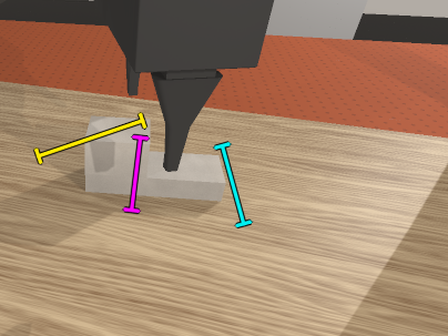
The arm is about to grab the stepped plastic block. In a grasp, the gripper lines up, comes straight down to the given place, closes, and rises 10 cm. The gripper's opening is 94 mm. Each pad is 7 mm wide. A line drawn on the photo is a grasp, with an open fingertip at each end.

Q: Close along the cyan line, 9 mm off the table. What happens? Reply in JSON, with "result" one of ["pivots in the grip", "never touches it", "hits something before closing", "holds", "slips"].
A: {"result": "never touches it"}
